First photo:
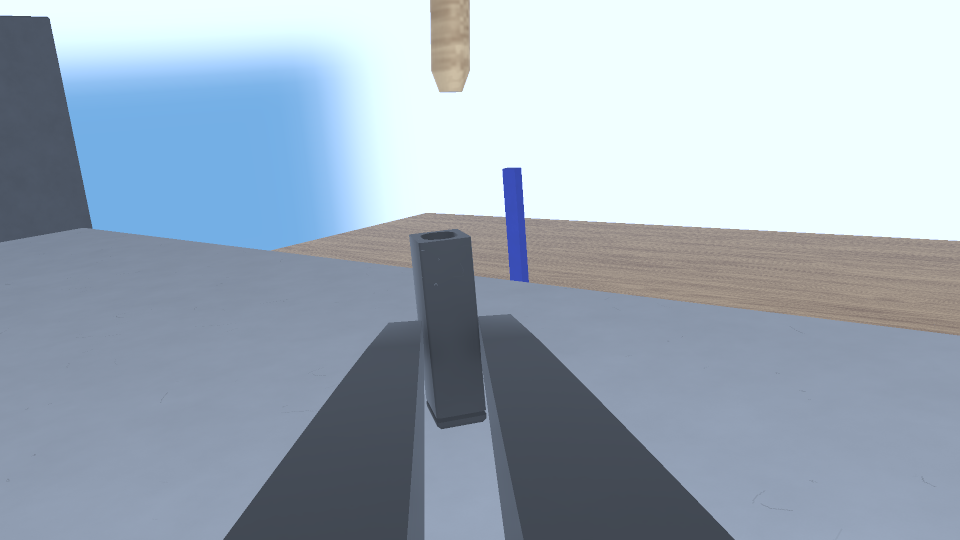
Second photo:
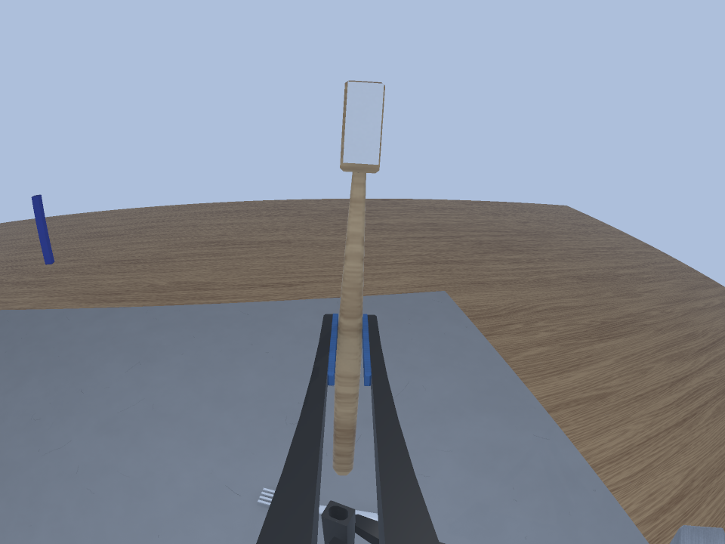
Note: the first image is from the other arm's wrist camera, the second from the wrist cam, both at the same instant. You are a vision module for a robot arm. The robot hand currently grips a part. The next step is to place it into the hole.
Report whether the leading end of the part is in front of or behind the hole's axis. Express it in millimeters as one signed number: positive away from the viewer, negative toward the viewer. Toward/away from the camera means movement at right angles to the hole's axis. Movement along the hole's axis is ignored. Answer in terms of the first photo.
0.7
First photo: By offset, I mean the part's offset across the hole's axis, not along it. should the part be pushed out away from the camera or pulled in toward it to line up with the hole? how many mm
pulled in toward the camera, 0.7 mm
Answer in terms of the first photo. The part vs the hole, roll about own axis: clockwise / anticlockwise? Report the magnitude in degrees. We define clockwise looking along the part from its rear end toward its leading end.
Anticlockwise, 24°
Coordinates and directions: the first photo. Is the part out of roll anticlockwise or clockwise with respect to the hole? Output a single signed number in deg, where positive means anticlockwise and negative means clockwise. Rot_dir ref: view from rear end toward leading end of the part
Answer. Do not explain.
24
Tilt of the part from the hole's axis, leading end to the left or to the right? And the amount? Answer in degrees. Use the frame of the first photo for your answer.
Left, 5°
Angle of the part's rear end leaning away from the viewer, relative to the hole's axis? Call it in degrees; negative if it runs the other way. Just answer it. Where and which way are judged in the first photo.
1
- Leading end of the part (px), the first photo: (450, 91)
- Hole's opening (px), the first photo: (438, 235)
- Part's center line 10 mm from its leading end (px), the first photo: (450, 38)
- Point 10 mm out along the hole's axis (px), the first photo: (434, 186)
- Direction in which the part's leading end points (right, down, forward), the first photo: [0.00, 0.98, 0.19]
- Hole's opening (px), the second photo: (338, 512)
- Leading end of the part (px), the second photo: (342, 472)
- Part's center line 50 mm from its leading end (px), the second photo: (347, 380)
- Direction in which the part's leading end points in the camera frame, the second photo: [-0.06, 0.94, 0.33]
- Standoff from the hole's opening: 27.9 mm
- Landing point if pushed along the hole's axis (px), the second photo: (343, 505)
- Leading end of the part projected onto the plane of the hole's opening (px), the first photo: (463, 232)
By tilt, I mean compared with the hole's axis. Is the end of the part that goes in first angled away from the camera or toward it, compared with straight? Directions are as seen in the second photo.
toward
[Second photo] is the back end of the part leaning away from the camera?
yes
